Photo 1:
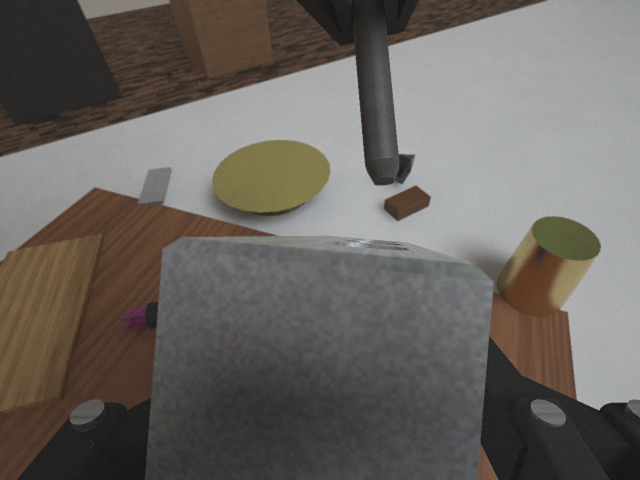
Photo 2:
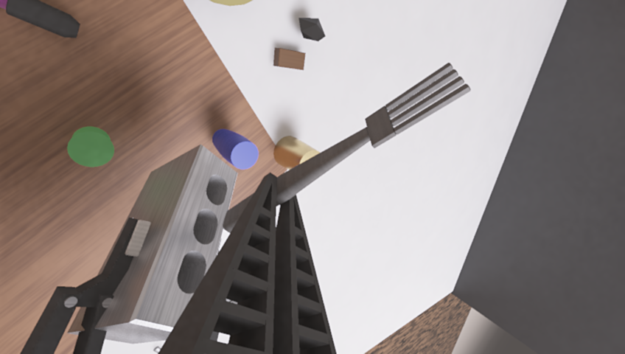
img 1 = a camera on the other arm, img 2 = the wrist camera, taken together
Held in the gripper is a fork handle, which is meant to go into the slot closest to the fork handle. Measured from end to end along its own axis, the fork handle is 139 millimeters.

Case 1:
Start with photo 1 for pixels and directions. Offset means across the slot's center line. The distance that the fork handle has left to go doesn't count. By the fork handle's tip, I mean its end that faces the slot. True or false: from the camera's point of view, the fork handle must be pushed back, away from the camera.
True

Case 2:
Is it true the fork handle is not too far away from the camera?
Yes

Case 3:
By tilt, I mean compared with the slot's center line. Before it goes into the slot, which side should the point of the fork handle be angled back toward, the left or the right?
It should be angled back toward the left.

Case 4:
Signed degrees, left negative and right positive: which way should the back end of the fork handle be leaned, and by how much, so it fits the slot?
+10°

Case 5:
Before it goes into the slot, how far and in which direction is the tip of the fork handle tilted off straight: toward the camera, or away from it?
4° toward the camera

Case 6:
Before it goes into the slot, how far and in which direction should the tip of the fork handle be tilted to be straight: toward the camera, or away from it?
4° away from the camera

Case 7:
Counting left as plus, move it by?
2 mm
